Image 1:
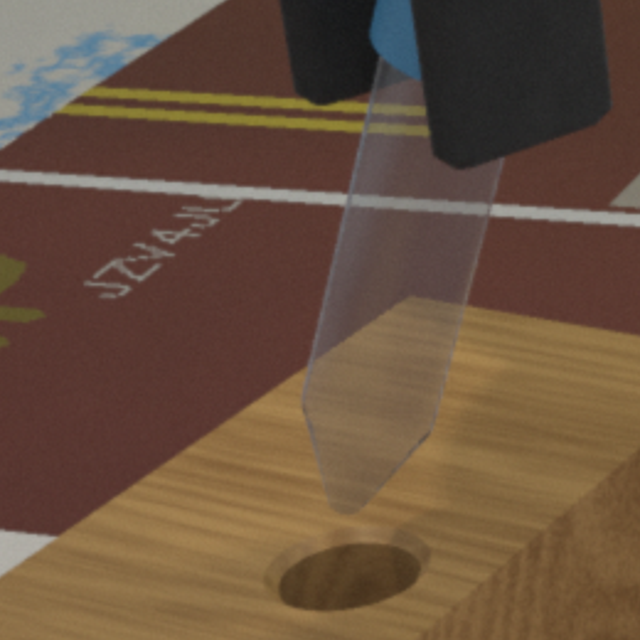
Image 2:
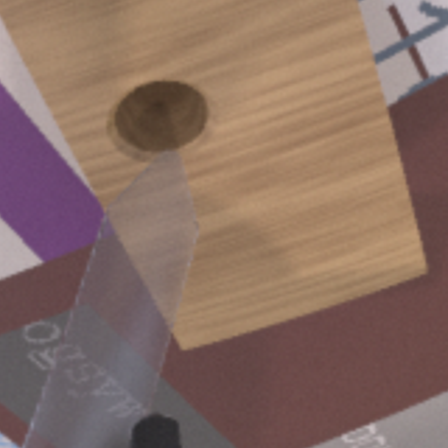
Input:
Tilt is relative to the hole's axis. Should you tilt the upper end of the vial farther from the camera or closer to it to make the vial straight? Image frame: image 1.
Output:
farther
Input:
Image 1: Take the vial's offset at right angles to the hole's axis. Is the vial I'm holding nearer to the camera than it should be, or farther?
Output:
It's farther than it should be.
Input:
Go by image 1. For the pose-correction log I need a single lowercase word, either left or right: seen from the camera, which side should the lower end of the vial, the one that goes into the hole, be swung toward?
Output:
right
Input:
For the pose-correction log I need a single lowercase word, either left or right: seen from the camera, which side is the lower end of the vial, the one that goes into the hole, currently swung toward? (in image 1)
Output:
left
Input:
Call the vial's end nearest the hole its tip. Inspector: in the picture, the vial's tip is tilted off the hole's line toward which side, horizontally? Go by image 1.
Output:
Left
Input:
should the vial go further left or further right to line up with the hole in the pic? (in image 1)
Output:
further left
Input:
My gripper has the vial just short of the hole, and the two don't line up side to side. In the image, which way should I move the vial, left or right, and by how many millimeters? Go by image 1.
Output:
Left, 0.7 mm
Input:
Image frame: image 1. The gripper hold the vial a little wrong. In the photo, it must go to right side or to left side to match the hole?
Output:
Left side
